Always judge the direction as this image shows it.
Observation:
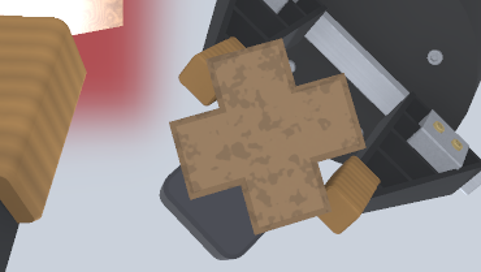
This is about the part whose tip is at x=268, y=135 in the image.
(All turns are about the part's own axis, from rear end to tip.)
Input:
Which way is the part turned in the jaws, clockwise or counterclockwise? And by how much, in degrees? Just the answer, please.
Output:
30° clockwise
